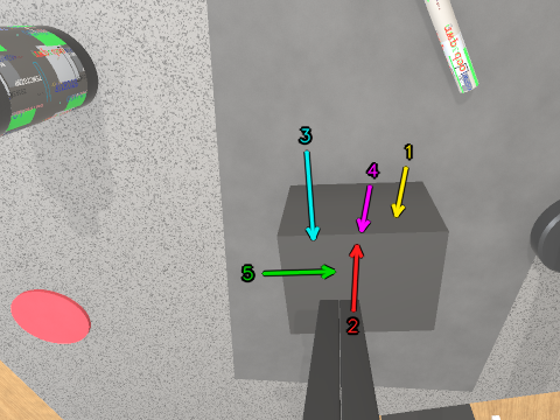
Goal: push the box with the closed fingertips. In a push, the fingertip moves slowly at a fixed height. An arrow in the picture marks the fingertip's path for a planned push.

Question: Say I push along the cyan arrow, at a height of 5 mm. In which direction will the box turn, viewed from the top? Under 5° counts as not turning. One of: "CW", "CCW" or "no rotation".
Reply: CCW
